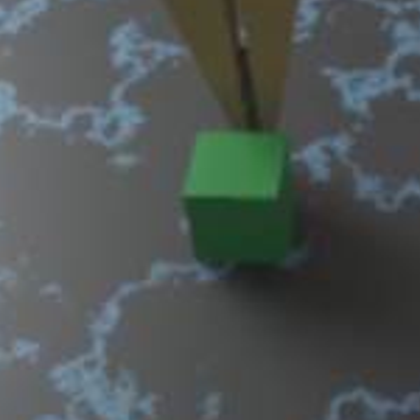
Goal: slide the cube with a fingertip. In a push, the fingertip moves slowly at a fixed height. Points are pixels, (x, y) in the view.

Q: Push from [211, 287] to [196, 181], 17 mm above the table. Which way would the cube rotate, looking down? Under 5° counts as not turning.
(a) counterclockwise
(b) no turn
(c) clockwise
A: c
